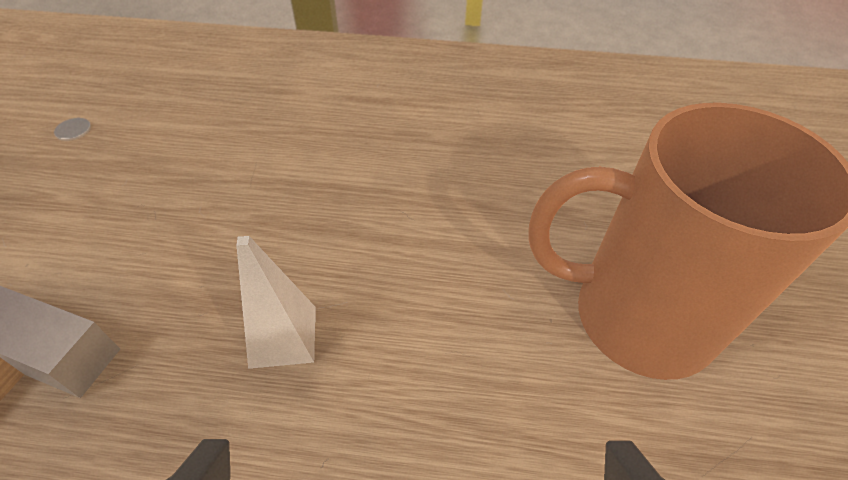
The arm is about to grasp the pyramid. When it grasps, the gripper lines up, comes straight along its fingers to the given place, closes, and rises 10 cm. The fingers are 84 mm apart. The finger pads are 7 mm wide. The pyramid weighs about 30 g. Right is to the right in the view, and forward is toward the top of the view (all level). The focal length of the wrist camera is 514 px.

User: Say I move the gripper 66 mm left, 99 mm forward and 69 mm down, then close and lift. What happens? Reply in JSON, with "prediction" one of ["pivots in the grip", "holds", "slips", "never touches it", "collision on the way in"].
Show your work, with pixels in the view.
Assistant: Open fingertips: [177, 272] and [364, 273]
Their height above the table: 52 mm
Way in: clear.
The fingers overlap it by 17 mm from their tips.
Width at the pads: 15 mm
Once gripped, the pads press on it about 10° from head-on.
Weight: about 30 g
Center of mass: [273, 313]
The pads can hold that.
Answer: {"prediction": "holds"}

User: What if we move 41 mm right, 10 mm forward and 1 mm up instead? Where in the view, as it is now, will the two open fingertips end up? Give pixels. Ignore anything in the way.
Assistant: [413, 415] and [767, 417]

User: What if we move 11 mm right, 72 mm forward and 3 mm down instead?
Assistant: [321, 223] and [587, 225]

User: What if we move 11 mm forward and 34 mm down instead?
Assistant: [273, 452] and [562, 453]

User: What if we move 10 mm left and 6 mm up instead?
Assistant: [175, 451] and [564, 452]
